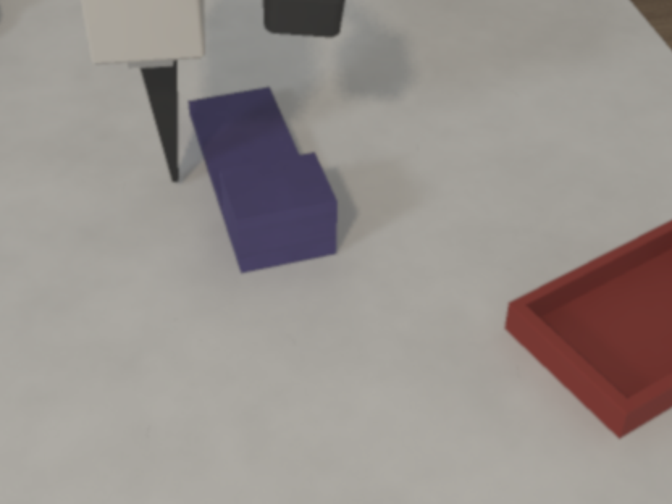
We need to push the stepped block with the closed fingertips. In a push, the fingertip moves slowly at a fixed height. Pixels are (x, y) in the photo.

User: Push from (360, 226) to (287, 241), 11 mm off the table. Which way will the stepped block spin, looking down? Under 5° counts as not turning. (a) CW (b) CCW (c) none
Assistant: a
